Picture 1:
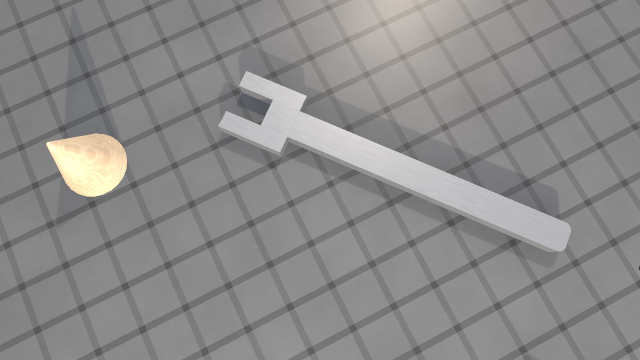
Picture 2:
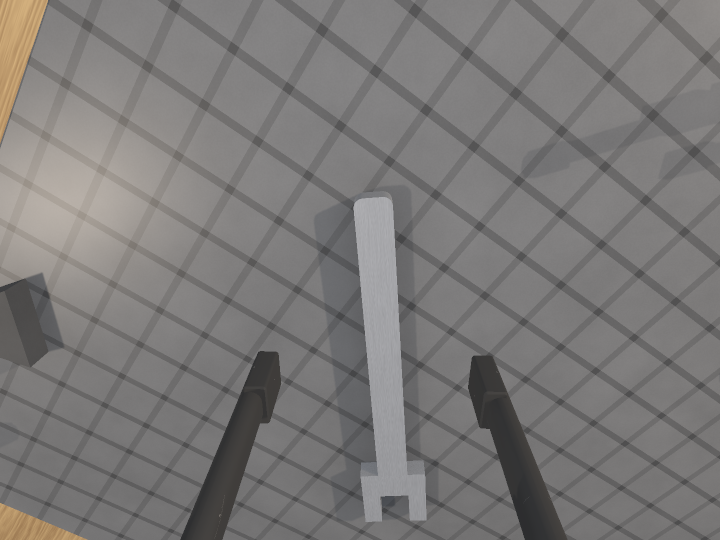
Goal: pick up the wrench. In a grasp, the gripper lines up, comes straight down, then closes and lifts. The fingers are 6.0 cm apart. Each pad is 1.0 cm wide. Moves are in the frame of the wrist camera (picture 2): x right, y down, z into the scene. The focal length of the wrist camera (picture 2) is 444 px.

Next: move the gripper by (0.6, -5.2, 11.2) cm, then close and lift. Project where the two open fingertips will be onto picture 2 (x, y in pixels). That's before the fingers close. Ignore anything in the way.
(326, 233) and (432, 234)

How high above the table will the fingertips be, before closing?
0.9 cm

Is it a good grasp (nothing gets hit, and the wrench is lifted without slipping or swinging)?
No.
